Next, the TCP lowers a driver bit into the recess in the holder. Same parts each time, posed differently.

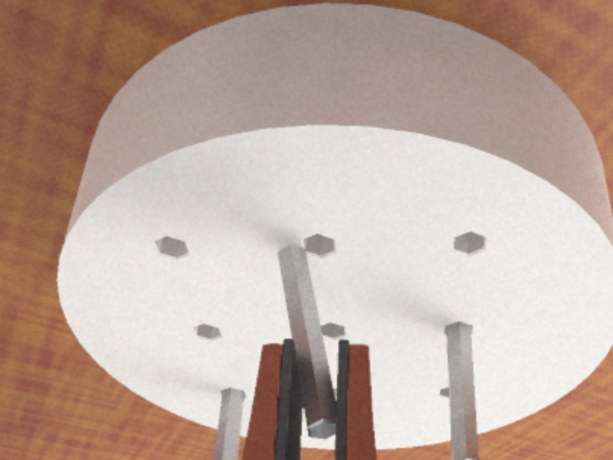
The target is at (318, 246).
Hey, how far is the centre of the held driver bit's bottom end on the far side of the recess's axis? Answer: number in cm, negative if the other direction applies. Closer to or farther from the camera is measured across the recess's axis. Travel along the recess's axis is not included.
0.06
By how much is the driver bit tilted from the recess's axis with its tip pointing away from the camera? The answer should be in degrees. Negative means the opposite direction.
8
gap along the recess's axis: 0.14 cm

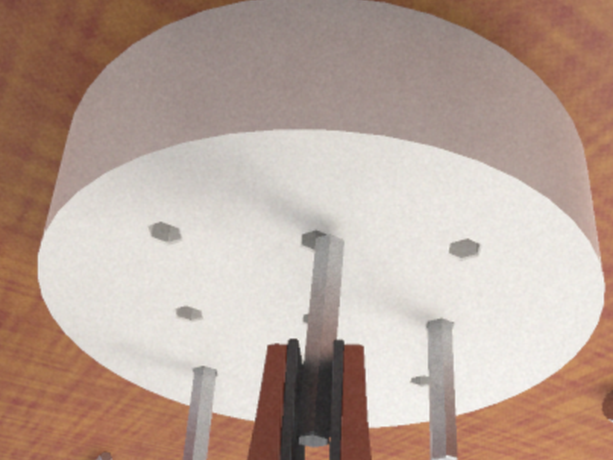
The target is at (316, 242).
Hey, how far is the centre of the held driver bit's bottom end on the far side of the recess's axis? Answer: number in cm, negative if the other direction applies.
-0.23
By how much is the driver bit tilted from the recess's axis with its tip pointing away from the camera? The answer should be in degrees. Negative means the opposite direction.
2
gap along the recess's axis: 0.17 cm

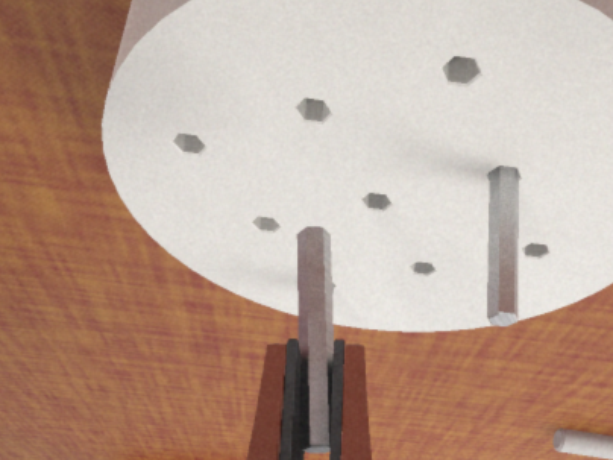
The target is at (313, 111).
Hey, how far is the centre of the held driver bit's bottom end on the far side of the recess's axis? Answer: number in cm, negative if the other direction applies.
0.34
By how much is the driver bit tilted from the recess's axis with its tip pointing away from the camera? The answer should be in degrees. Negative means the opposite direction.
-3
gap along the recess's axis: 1.77 cm

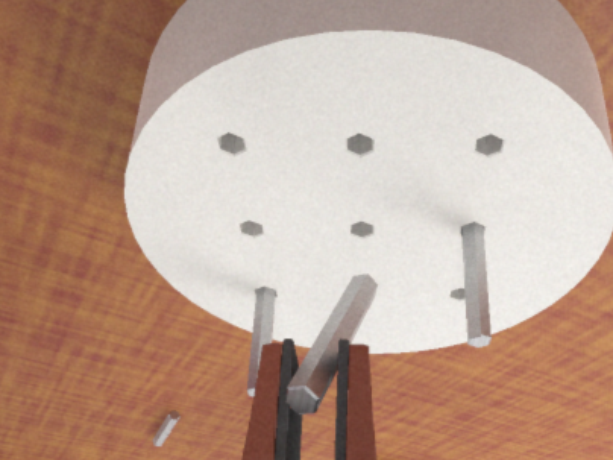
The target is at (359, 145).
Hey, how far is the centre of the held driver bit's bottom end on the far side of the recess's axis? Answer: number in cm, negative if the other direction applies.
0.00
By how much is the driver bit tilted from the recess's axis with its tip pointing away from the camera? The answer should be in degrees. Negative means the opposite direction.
28
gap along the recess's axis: 2.84 cm

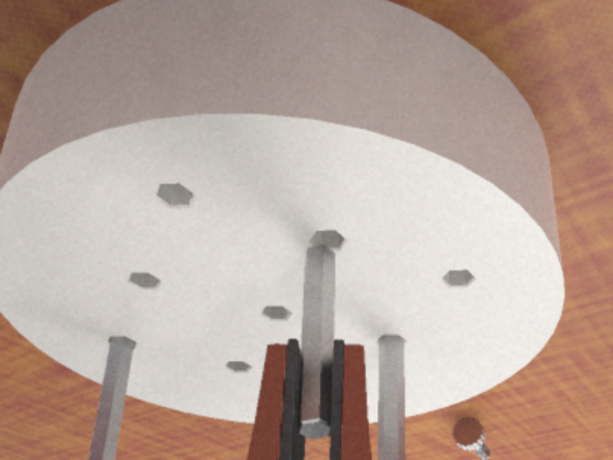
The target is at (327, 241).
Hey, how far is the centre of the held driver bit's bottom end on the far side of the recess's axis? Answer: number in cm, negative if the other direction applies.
0.27
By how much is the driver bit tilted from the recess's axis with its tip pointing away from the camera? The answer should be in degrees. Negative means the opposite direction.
12
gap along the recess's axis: 0.06 cm

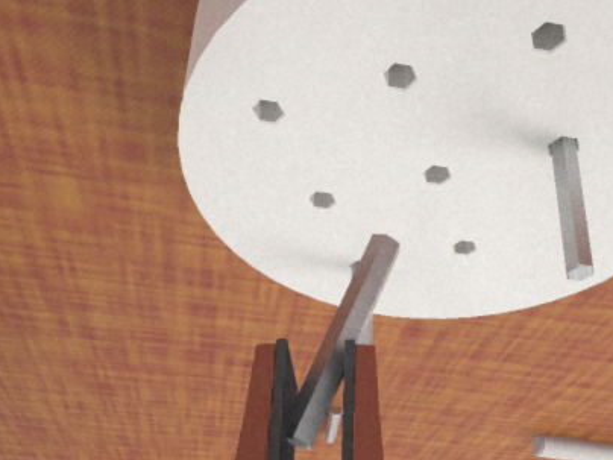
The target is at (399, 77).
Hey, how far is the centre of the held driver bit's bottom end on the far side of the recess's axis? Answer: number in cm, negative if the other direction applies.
0.29
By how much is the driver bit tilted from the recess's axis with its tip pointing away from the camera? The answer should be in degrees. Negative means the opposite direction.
-7
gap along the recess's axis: 2.77 cm

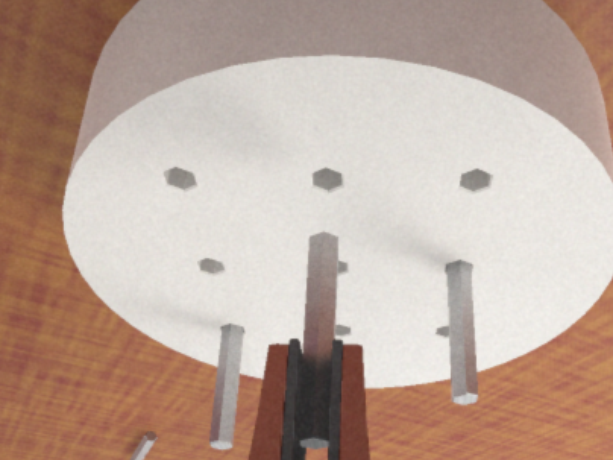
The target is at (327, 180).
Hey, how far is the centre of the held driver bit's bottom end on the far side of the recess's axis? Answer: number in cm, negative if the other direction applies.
0.00
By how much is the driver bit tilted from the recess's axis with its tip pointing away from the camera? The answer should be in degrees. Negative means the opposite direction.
0
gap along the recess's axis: 1.07 cm

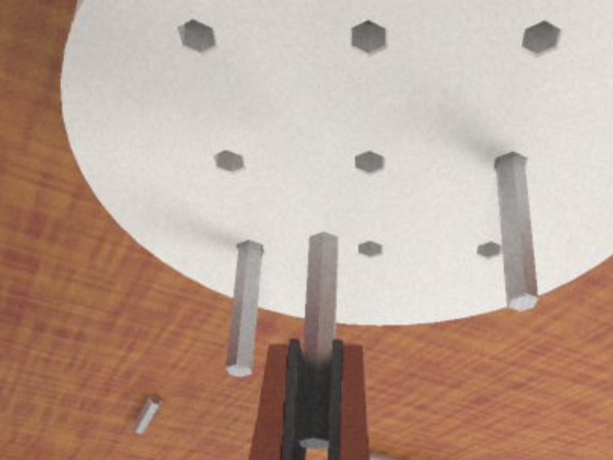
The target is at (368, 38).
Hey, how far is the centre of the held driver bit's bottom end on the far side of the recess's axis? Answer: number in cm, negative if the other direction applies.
1.98
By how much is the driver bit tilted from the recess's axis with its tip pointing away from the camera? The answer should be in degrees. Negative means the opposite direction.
0
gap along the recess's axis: 1.68 cm
